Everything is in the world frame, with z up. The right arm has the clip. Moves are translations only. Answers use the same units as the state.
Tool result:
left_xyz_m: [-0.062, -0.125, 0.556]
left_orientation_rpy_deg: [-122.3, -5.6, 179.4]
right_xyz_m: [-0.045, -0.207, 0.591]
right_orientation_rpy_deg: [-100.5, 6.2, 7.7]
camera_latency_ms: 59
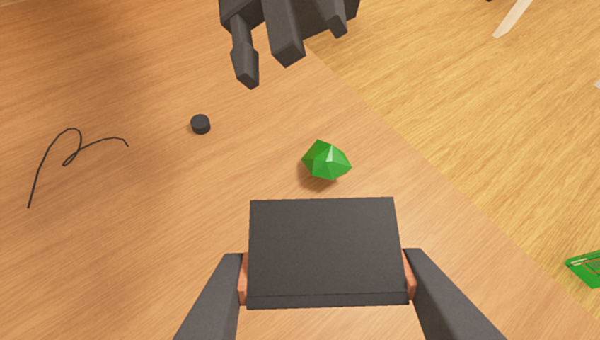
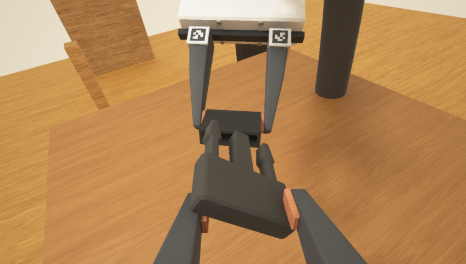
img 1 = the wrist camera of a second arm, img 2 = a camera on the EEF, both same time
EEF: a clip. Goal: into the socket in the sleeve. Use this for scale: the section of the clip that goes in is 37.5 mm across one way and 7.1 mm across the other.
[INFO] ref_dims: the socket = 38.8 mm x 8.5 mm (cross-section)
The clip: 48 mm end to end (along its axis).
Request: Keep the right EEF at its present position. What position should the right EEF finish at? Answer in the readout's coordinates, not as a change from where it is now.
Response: [-0.045, -0.207, 0.591]
